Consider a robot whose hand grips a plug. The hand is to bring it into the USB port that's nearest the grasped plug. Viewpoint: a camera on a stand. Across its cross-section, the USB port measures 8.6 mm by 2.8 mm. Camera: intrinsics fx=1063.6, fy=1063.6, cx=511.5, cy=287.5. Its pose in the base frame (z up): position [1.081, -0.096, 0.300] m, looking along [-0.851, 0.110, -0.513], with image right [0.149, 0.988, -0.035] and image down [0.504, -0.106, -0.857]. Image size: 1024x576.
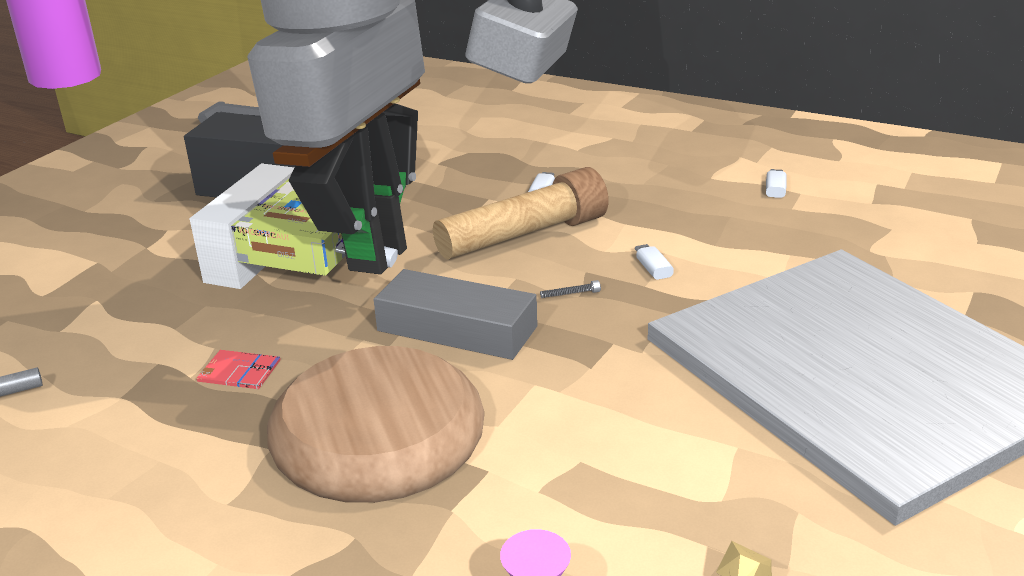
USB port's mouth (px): [340, 243]
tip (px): [338, 246]
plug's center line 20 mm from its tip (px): [374, 254]
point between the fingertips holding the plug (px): [378, 259]
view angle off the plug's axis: 71 degrees
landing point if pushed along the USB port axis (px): [337, 246]
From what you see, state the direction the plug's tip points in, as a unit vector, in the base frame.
[-0.38, -0.92, 0.12]
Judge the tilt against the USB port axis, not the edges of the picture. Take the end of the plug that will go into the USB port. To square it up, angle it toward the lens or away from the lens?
Away from the lens
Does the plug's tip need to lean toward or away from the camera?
It needs to lean away from the camera.
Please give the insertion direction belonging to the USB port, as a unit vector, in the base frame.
[-0.47, -0.88, 0.00]
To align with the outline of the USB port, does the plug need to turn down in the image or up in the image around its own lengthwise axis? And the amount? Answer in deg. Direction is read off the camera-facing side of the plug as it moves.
Hard to tell from this view: probably between 12 degrees up and 17 degrees down. I'd look again from closer, or from another side.
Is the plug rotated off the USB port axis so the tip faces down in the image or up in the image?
up
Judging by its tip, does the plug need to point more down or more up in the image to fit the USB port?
down
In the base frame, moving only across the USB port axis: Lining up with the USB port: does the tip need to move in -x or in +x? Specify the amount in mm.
3 mm -x
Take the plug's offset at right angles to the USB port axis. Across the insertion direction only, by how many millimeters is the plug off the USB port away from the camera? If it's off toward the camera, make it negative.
-3 mm
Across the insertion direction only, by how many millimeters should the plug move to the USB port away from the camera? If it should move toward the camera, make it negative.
+3 mm
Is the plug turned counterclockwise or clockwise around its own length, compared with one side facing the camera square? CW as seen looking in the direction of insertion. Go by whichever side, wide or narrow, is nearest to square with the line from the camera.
counterclockwise
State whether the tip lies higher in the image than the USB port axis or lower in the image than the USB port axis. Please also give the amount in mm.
2 mm lower
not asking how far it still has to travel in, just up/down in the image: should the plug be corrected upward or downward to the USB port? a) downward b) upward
b
